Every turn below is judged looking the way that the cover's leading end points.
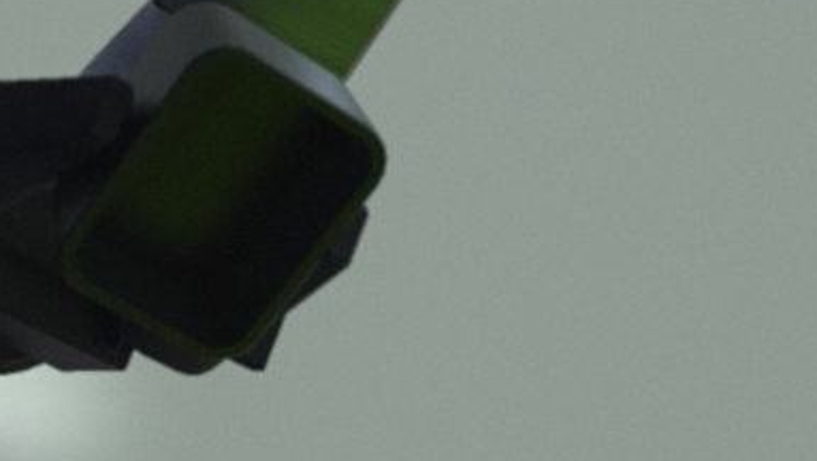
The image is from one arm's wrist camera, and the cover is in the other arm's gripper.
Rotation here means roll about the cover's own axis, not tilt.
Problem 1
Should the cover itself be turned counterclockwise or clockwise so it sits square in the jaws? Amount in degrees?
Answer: 5 deg clockwise
